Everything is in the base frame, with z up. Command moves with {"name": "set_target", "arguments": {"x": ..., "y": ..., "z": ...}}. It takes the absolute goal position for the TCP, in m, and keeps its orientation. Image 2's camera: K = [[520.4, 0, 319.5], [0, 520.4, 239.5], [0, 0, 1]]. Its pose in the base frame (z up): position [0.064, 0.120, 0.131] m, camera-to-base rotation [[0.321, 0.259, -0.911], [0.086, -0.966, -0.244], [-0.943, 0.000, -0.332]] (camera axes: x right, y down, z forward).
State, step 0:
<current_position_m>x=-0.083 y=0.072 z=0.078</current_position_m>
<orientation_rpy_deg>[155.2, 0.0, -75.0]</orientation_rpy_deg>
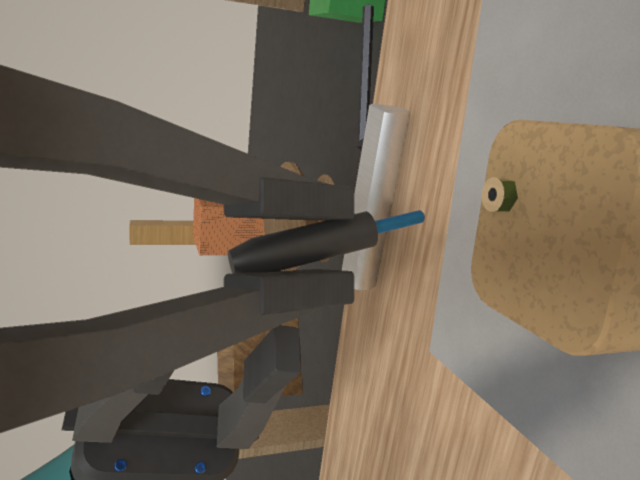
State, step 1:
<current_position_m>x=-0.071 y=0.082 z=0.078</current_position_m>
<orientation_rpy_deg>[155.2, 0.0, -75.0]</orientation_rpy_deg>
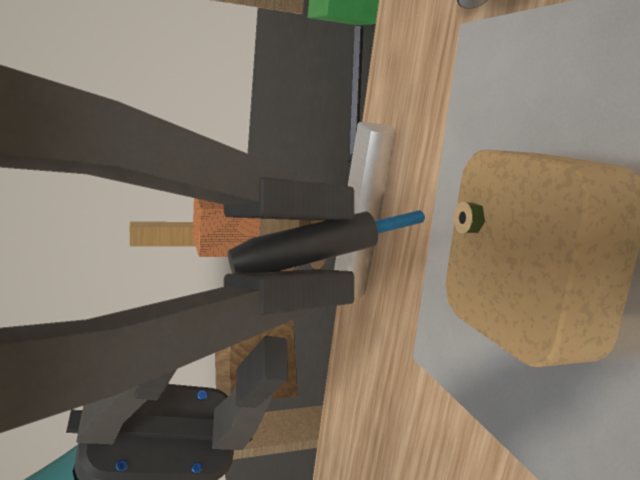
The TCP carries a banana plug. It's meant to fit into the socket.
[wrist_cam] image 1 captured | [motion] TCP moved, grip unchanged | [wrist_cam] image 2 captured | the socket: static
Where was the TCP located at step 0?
x=-0.083 y=0.072 z=0.078
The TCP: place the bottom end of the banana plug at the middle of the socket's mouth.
{"name": "set_target", "arguments": {"x": -0.076, "y": 0.081, "z": 0.060}}
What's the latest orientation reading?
[155.2, 0.0, -75.0]
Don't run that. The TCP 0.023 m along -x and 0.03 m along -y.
{"name": "set_target", "arguments": {"x": -0.094, "y": 0.052, "z": 0.078}}
